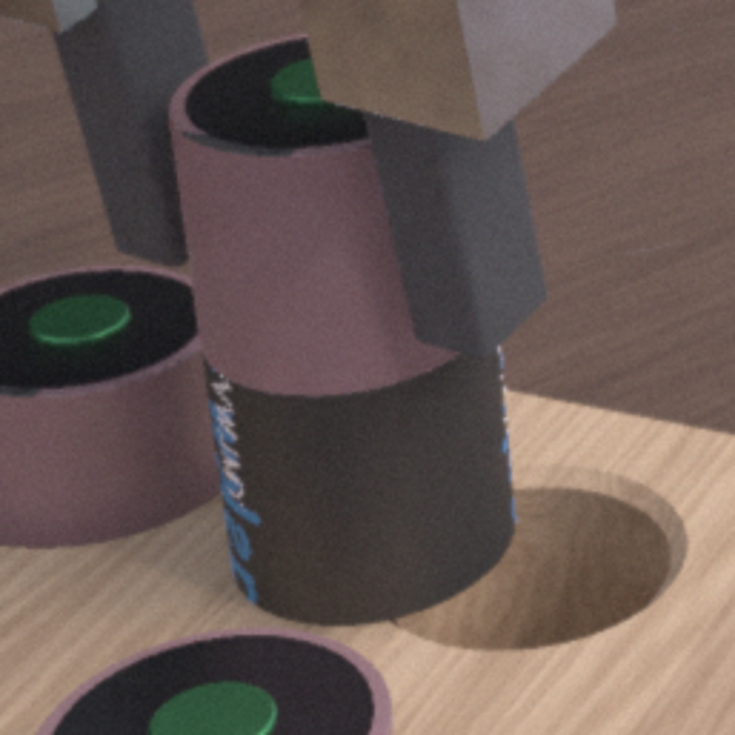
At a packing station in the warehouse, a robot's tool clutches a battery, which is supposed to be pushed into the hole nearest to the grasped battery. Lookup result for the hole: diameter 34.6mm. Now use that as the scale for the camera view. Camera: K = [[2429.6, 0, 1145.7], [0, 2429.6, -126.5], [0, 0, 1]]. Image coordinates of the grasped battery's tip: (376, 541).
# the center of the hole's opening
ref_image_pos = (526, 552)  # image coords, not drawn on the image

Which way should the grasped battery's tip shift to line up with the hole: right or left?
right
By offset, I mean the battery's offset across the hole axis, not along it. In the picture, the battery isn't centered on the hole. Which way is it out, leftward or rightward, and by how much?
Leftward, 17.5 mm
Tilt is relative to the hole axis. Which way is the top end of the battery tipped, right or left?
It's tipped left.
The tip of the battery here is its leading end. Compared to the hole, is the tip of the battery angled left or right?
Right.
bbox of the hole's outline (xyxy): [379, 473, 670, 639]
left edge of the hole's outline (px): (378, 569)
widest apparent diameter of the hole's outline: 293 px
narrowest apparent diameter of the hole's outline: 162 px
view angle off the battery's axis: 56°
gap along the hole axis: 0.9 mm
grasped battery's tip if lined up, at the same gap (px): (526, 546)
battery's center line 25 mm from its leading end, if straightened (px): (366, 360)
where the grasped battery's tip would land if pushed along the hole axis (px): (376, 548)
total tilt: 3°
